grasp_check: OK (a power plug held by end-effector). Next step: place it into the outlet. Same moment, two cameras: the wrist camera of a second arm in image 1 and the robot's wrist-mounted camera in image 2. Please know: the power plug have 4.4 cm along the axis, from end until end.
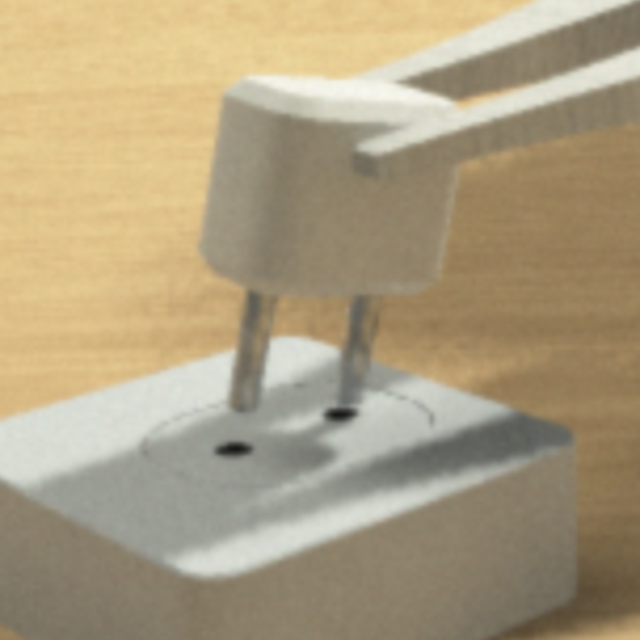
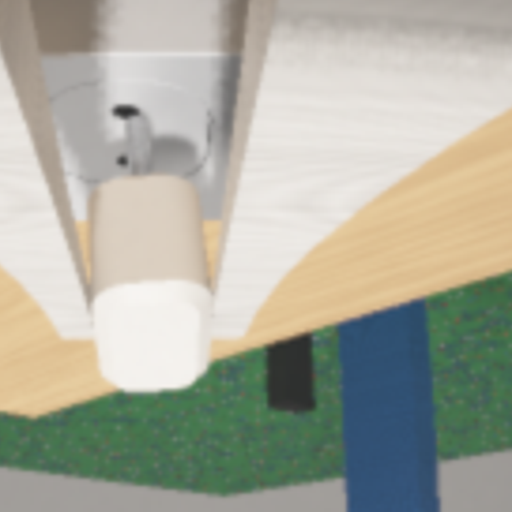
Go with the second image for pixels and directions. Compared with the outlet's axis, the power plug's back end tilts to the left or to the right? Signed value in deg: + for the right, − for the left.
+4
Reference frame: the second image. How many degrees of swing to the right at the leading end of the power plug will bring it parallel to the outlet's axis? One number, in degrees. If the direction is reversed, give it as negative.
+4
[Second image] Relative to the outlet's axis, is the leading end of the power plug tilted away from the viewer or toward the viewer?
Away
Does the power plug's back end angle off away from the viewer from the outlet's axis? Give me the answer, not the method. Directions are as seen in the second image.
No
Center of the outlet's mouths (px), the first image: (288, 431)
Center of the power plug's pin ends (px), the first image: (296, 405)
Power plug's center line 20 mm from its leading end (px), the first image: (320, 264)
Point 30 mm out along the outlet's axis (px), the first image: (276, 222)
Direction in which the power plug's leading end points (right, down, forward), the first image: [-0.17, 0.96, 0.24]
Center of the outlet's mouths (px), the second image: (127, 137)
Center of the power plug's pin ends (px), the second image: (137, 156)
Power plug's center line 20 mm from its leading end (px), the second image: (144, 236)
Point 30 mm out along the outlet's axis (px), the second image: (125, 276)
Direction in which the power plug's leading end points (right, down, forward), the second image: [-0.08, -0.91, 0.41]
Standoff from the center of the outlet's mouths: 4 mm
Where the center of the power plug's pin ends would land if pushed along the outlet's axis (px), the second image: (138, 137)
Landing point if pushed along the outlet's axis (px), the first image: (297, 435)
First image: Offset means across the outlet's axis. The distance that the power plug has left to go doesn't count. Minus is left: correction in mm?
-1 mm
